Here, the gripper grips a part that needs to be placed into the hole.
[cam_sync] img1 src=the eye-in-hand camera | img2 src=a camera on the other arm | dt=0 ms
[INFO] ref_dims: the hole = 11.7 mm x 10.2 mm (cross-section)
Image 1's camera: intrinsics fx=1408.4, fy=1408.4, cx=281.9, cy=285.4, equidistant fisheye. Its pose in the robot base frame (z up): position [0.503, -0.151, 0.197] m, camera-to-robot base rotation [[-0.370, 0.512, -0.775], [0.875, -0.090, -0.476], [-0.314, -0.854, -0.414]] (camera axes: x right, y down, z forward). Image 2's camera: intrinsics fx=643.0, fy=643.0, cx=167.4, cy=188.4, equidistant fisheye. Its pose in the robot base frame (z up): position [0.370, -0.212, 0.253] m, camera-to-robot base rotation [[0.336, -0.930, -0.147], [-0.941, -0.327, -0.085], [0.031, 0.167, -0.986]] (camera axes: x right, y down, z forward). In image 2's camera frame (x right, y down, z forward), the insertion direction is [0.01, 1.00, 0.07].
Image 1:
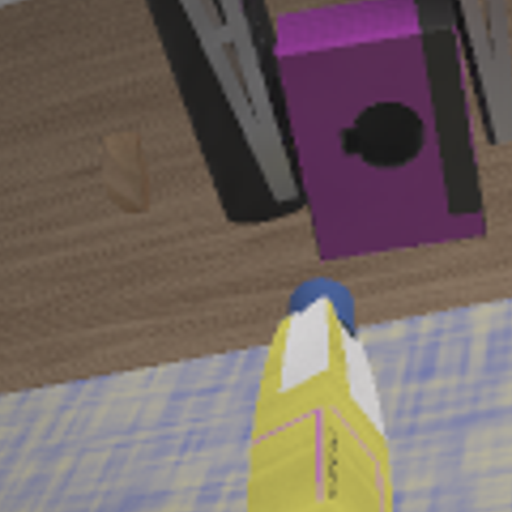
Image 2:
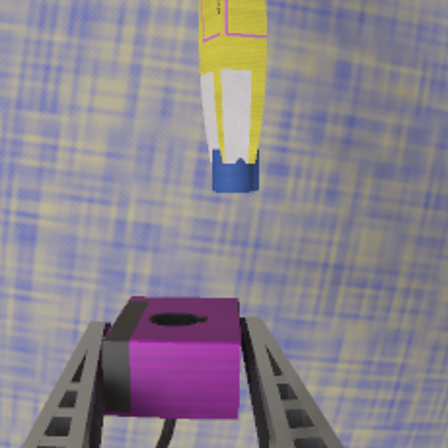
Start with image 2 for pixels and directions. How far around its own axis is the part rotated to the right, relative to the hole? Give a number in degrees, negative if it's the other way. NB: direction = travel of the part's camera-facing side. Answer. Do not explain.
22.6

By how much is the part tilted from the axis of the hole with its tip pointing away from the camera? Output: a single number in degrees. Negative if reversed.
-0.2

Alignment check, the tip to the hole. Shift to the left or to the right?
Left

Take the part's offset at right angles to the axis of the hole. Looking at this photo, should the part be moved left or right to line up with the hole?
It should be moved left.

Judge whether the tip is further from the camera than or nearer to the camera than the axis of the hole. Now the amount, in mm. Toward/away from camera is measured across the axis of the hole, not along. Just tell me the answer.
10.3 mm further

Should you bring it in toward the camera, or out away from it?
In toward the camera

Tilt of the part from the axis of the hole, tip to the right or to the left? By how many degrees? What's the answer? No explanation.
0.0 degrees
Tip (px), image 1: (321, 304)
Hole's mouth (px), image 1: (387, 135)
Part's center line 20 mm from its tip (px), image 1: (321, 392)
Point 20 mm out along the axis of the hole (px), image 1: (394, 200)
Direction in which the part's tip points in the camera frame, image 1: [0.02, -0.53, 0.85]
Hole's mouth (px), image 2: (174, 318)
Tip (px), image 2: (232, 191)
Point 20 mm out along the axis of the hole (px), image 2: (174, 225)
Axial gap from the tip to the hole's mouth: 26.1 mm
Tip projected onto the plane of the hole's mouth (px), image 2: (231, 306)
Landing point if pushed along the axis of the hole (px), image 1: (320, 211)

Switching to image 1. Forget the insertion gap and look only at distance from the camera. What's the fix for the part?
Move it toward the camera.
